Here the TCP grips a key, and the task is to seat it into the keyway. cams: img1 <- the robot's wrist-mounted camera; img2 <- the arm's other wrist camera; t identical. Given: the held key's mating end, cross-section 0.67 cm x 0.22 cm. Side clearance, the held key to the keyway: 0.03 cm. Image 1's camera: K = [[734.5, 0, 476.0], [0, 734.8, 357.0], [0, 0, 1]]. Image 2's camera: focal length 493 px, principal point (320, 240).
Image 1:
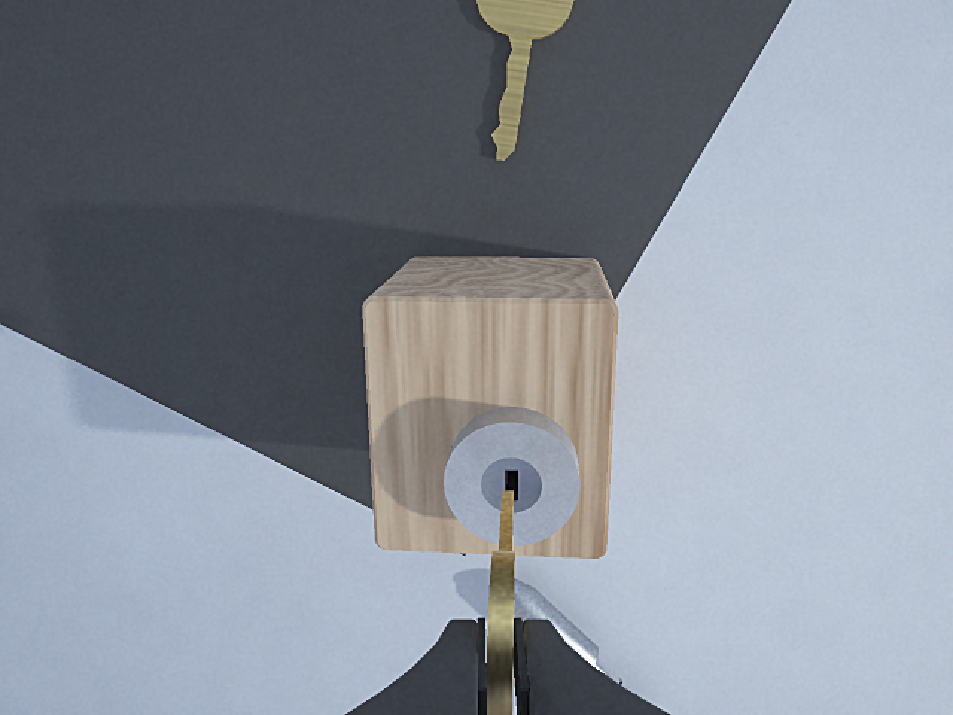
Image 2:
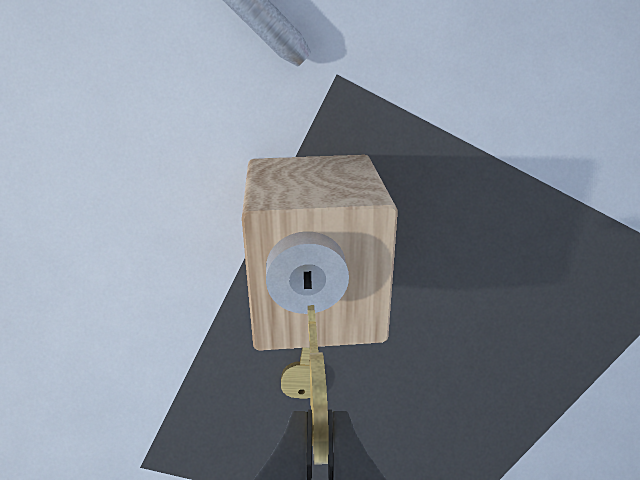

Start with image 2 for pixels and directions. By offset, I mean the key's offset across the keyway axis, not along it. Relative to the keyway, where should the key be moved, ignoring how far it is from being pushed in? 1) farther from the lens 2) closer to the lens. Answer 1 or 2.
2

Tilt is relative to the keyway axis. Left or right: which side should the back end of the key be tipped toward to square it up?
Right
